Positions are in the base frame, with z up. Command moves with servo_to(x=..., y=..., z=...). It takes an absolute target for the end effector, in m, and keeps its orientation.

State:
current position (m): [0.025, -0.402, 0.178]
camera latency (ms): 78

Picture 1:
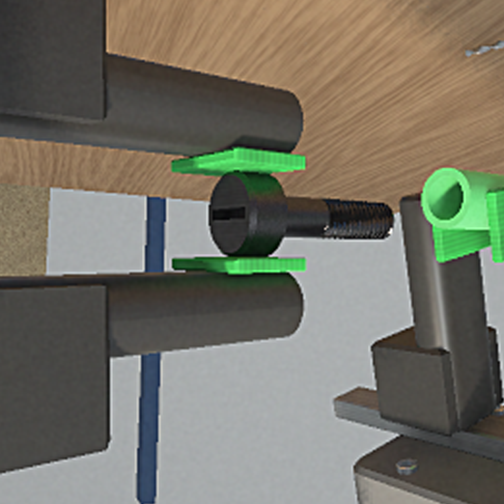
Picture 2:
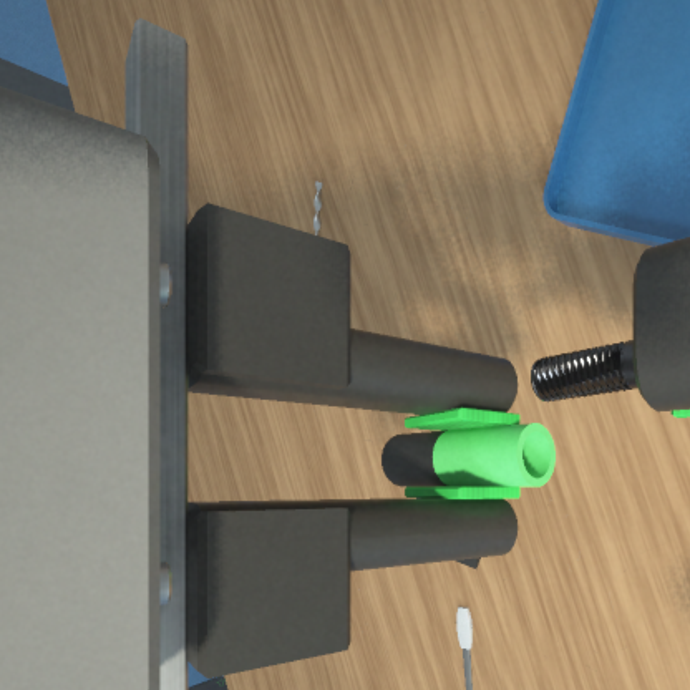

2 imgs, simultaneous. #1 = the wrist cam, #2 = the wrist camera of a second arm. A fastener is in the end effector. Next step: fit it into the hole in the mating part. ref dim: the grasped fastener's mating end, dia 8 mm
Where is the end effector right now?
[0.025, -0.402, 0.178]
